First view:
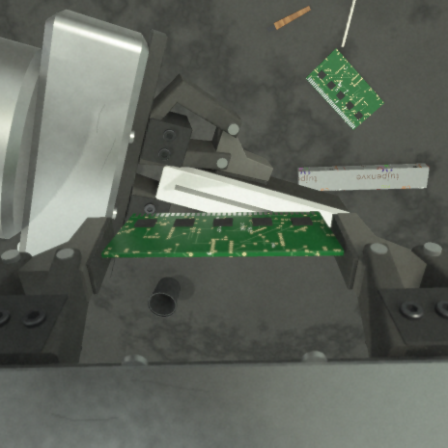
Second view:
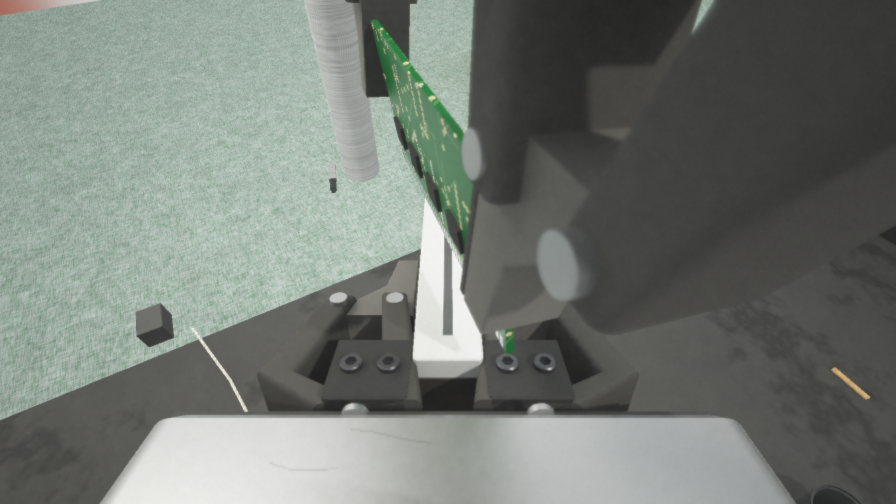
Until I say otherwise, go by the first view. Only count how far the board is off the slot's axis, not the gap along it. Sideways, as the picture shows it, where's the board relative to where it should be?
Too far left
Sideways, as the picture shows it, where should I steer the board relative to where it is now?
Further right
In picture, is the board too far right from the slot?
No
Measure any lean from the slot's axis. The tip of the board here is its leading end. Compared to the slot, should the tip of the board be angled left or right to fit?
Left.
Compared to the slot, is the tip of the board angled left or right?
Right.
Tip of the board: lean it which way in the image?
Left
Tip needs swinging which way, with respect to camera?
Toward the camera.
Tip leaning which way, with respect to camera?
Away from the camera.
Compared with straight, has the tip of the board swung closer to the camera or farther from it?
farther
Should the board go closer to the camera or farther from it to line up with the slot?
Farther
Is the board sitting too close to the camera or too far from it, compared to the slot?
Too close
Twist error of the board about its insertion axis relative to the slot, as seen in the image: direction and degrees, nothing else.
counterclockwise 19°
